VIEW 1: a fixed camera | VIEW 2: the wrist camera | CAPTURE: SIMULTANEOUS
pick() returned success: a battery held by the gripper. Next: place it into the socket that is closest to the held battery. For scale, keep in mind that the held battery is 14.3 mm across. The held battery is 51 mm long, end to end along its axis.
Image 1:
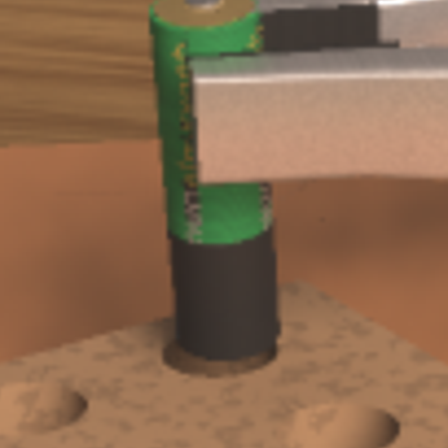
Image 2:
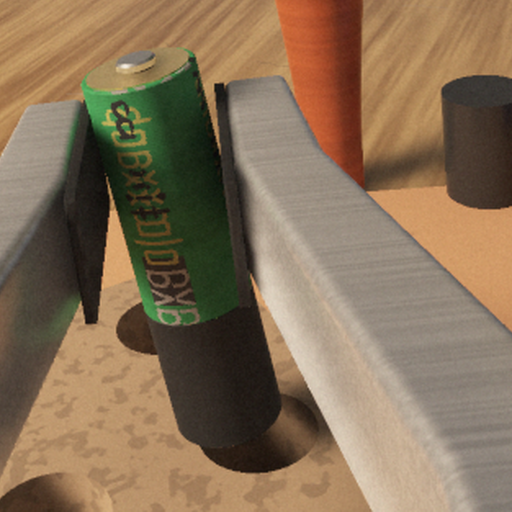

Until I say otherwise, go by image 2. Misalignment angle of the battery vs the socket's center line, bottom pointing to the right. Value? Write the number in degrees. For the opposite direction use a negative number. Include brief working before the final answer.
Bottom at [229, 413]
50 mm back along its center line: [137, 67]
If it were straight, that would be at [181, 64]
The difference has a component of 44.8 px to the left
At about 8.34 px/mm, that's 44.8 / 8.34 = 5.4 mm
Its tail end leans asin(5.4 / 50) = 6° that way, so its bottom points to the right
Answer: 6
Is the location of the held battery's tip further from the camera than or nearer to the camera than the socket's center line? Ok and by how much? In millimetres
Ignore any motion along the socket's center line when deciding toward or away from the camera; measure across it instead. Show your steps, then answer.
Image 2: bottom at [229, 413], socket at [257, 430]
Image 1: bottom at [228, 336], socket at [220, 352]
Let g be the gap along the axis, d the offset away from image 2's camera, and s the offset to the right in image 2
s ≈ -3.4 mm
In image 2 it looks 2.4 mm out along the axis: 0.78 g + 0.63 d + 0.01 s = 2.4
In image 1 it looks 1.3 mm across the axis (right is positive): -0.99 d - 0.11 s = 1.3
Solving: g = 3.9 mm, d = -0.9 mm
Answer: Nearer, 0.9 mm
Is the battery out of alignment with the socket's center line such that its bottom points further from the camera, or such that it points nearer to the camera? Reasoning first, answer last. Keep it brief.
If it were straight, the battery would be seen about 52° from end-on
It's seen about 54° from end-on
Its tail end leans 54 - 52 = 2° further from the camera, so its bottom points nearer to the camera
Answer: Nearer
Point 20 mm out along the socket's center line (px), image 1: [213, 220]
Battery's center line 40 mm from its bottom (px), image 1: [209, 75]
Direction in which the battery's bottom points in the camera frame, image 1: [0.03, 0.88, 0.47]
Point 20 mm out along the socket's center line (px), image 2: [241, 302]
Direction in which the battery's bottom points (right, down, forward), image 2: [0.24, 0.93, 0.27]
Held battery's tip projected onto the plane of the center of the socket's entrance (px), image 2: [233, 437]
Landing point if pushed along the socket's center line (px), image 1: [230, 361]
